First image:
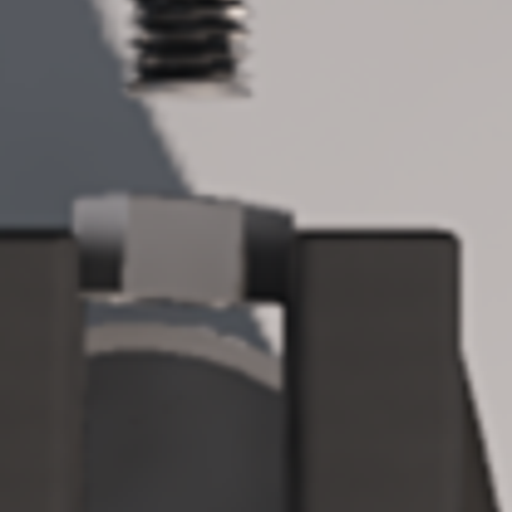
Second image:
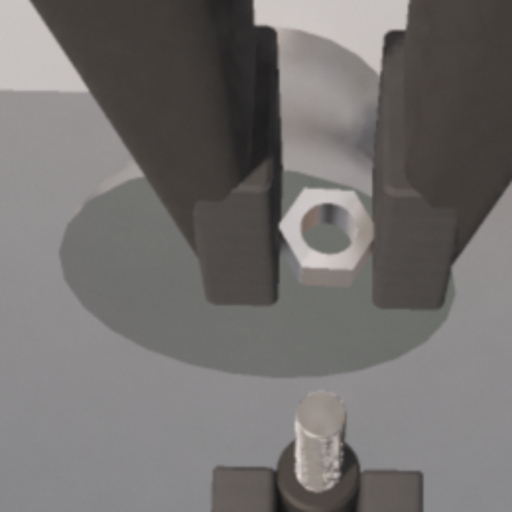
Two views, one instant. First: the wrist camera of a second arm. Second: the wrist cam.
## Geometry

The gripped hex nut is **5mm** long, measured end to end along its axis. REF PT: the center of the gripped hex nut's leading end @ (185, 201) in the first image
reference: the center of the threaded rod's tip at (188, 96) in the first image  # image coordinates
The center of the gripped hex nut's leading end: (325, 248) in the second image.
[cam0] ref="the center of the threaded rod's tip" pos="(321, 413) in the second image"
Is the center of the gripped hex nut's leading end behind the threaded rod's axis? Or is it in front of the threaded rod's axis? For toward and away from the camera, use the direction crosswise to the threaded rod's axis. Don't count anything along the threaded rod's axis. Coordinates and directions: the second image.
behind
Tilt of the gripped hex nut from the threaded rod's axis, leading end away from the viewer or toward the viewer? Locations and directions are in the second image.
away
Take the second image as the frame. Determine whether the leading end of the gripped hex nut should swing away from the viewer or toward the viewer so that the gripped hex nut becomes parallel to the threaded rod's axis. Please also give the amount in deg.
toward, 3.5°
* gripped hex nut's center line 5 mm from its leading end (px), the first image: (179, 299)
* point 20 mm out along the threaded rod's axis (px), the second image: (324, 339)
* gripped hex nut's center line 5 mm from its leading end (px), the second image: (328, 229)
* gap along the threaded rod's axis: 4.4 mm
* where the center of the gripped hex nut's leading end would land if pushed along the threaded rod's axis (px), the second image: (324, 266)
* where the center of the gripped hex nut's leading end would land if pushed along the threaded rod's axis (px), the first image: (186, 115)
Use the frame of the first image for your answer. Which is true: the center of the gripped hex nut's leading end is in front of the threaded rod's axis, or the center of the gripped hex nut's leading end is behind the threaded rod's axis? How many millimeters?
behind, 18.8 mm
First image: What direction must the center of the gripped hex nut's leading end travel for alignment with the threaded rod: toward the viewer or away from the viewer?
toward
